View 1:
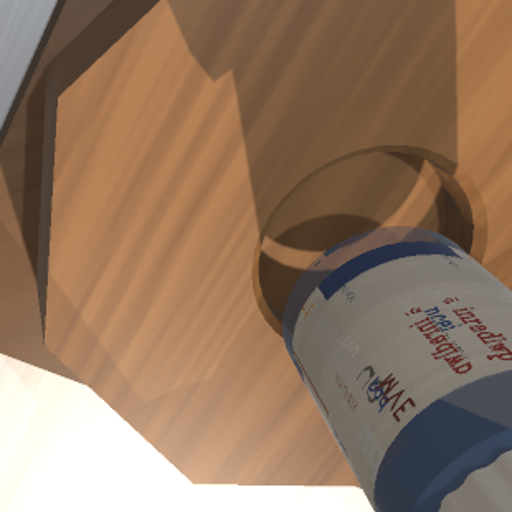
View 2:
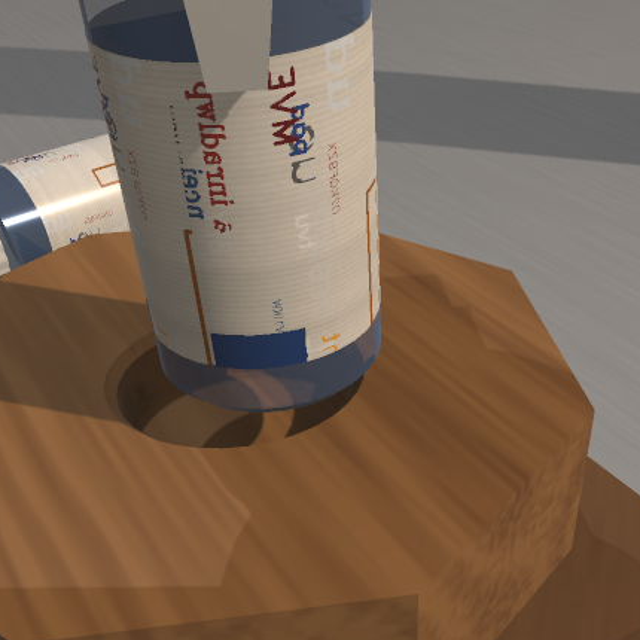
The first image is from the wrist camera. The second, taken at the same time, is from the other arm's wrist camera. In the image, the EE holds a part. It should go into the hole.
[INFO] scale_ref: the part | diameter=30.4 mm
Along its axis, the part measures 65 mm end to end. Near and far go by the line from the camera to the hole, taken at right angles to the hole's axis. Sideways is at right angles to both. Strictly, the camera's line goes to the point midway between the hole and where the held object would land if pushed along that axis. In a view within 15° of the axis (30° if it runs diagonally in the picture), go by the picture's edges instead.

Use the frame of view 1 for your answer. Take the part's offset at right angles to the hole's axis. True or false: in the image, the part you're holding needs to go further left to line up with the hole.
False

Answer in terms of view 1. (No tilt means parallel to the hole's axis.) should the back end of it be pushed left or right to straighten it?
right

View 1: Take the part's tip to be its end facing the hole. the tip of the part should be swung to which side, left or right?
left

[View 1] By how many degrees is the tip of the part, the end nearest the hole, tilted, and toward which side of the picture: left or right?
2° to the right

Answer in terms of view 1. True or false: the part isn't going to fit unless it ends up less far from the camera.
True

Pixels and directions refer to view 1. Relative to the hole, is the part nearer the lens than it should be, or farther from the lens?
Farther

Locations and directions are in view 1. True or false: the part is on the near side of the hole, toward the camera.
False
